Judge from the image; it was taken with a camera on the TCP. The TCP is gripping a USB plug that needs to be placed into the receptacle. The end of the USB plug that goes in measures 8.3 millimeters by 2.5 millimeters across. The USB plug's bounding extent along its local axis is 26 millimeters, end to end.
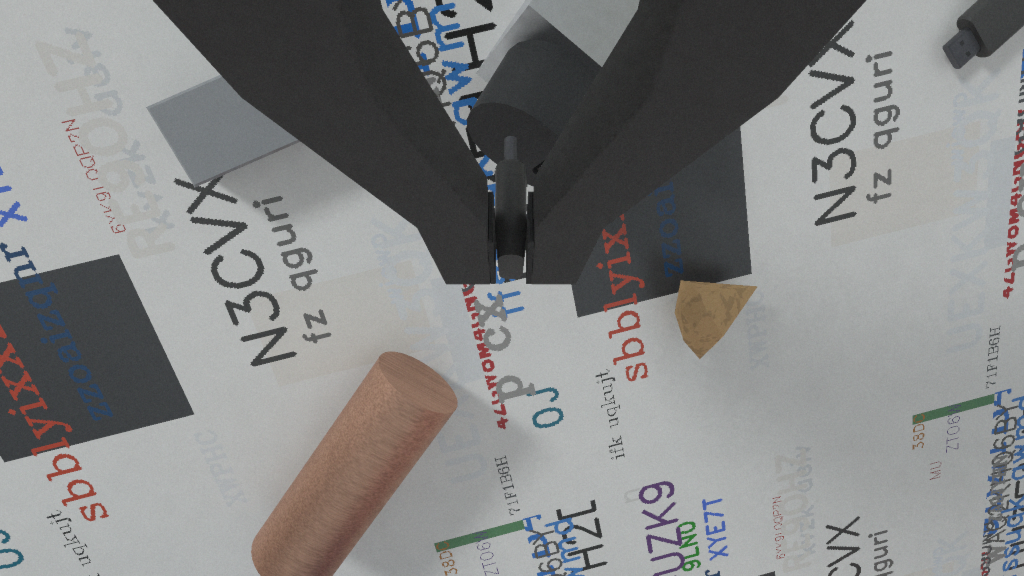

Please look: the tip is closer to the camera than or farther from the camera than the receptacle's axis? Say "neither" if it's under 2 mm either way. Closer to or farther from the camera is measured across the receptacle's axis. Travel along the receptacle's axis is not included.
Closer
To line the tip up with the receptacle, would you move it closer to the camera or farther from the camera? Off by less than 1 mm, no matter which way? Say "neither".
Farther
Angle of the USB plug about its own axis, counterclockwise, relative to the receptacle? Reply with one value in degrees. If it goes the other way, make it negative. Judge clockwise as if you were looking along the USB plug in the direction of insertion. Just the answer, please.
28
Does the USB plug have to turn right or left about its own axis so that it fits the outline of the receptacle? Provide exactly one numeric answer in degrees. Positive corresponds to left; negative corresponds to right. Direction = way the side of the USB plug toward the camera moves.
-28
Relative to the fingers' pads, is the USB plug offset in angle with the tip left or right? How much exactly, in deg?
0°
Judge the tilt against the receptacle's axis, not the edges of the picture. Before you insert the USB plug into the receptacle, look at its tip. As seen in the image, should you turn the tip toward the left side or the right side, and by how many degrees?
The right side, 25 degrees
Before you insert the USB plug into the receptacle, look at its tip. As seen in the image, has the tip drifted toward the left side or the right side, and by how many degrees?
The left side, 25 degrees
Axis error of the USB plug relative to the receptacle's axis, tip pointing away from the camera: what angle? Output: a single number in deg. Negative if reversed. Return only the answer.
7
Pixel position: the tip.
[510, 147]
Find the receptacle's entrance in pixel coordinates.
[543, 168]
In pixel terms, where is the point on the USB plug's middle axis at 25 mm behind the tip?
[510, 264]
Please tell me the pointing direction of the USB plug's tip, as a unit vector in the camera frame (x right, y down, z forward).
[0.00, -0.93, 0.37]
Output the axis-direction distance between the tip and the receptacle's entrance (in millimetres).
10 mm
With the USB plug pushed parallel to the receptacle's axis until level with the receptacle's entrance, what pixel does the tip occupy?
[532, 110]
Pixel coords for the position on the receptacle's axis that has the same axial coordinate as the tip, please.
[524, 202]
